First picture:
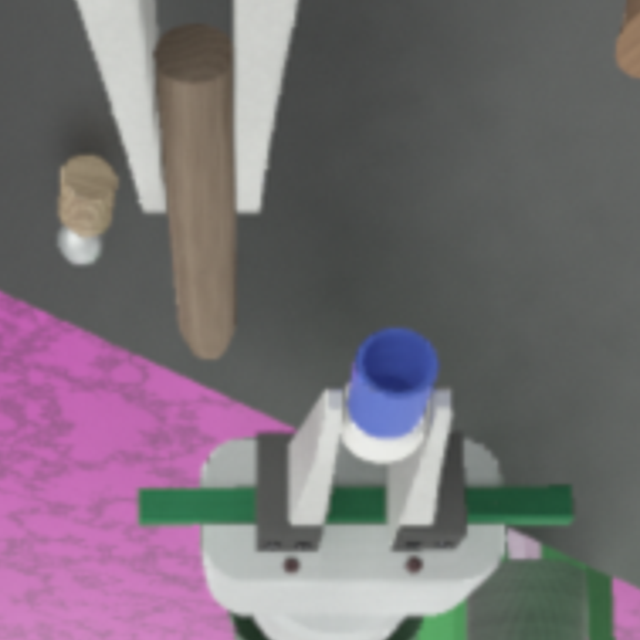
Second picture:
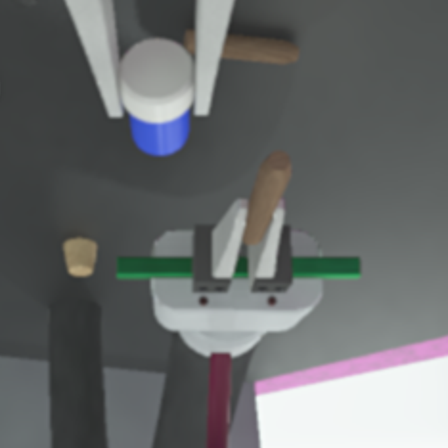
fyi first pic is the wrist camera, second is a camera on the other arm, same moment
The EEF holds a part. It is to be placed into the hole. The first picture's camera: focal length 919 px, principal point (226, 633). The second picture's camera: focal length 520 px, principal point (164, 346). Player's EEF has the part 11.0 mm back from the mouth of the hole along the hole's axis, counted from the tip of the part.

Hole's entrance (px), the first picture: (396, 362)
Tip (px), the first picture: (208, 343)
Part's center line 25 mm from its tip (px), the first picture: (203, 242)
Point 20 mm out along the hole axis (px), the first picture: (414, 296)
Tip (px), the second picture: (279, 160)
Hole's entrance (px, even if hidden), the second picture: (160, 131)
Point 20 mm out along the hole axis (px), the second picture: (162, 170)
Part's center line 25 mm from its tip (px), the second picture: (264, 198)
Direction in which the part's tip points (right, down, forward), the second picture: [-0.02, -0.18, -0.98]
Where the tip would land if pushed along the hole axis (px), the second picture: (286, 138)
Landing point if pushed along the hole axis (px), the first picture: (211, 377)

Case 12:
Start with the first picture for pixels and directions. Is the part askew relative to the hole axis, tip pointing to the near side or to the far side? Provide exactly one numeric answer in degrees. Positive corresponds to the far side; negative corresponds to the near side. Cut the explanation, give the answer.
-3

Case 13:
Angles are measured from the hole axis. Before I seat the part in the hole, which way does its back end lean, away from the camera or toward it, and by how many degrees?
Away from the camera, by 3 degrees.

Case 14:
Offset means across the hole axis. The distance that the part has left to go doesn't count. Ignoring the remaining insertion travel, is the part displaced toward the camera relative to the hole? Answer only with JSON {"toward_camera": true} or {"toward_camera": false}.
{"toward_camera": true}

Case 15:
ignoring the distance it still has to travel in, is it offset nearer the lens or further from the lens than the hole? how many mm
nearer the lens, 6 mm

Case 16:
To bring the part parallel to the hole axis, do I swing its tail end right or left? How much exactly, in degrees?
1° left

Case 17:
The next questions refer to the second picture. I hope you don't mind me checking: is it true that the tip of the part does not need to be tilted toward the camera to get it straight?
Yes

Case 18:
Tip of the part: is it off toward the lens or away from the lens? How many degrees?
Toward the lens, 3°
